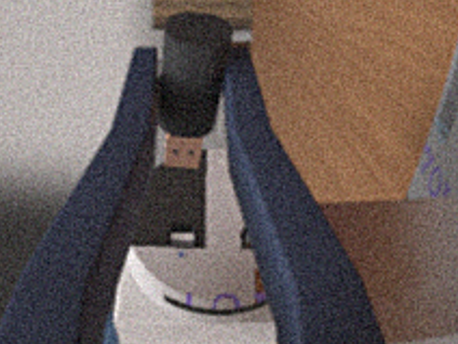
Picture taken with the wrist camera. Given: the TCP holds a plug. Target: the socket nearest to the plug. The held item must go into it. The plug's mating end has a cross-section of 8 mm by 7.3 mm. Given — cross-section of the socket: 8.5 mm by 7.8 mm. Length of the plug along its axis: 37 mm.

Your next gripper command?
Swing the plug's rear end 6° to the left, pivoting on its leading end. Move the plug 1.0 mm away from the viewer. Then guide it straight in.
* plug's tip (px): (181, 155)
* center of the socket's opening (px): (182, 235)
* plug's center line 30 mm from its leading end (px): (194, 58)
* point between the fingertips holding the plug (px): (191, 71)
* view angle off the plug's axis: 39°
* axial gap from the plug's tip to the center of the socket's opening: 37.8 mm
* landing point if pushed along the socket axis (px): (182, 238)
